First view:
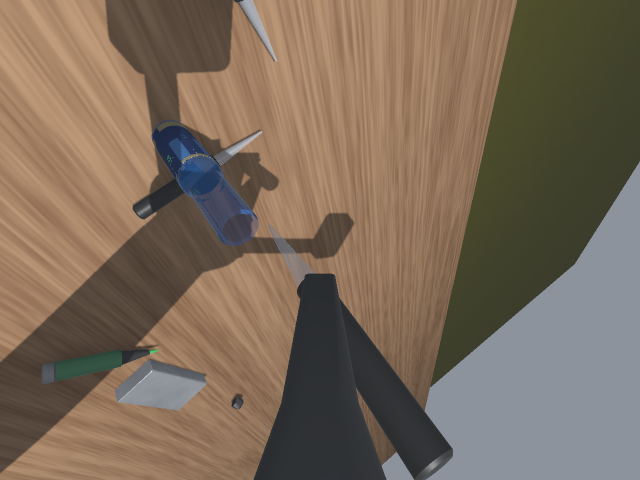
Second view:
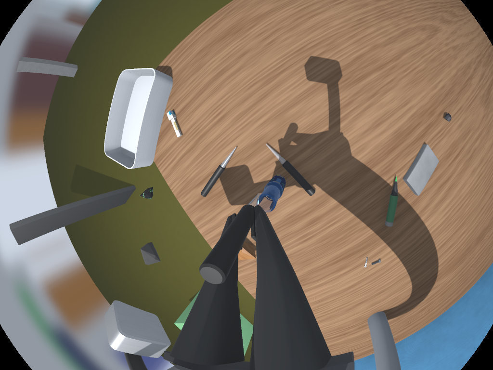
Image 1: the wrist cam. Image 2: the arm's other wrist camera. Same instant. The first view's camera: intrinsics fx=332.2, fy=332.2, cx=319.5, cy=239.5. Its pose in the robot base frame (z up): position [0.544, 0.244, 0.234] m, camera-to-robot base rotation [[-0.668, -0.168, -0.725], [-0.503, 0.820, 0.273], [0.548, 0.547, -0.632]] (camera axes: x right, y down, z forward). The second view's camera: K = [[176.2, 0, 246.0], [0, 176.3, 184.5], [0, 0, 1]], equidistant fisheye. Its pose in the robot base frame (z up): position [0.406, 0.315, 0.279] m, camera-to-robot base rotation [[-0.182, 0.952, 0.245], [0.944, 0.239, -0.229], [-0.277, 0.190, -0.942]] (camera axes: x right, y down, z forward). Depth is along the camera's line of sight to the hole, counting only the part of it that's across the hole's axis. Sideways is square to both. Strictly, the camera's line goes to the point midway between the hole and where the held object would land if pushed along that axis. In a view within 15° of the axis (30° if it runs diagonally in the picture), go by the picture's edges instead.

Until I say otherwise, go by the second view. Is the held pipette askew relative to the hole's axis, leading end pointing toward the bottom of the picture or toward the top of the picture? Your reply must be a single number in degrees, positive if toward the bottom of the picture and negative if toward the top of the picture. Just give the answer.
-4

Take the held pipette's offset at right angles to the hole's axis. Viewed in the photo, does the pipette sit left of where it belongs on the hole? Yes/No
Yes

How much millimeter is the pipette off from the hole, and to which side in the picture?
6 mm to the left

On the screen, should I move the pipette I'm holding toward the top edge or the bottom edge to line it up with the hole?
bottom

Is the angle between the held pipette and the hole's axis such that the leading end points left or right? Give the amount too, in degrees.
2° left

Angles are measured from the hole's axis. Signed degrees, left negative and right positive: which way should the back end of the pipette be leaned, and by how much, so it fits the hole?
-2°
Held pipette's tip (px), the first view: [269, 225]
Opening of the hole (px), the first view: [238, 228]
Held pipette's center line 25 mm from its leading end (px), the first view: [292, 259]
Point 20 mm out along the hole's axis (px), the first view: [257, 253]
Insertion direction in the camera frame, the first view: [-0.55, -0.55, 0.63]
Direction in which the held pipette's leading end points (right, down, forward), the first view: [-0.48, -0.57, 0.67]
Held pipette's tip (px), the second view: [259, 193]
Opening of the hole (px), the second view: [266, 203]
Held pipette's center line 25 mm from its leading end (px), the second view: [253, 203]
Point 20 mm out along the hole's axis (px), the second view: [262, 209]
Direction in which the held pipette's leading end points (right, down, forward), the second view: [0.24, -0.27, 0.93]
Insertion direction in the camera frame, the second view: [0.28, -0.19, 0.94]
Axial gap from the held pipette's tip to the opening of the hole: 6 mm
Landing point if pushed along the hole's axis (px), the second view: [260, 192]
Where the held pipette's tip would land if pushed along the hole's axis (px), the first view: [262, 218]
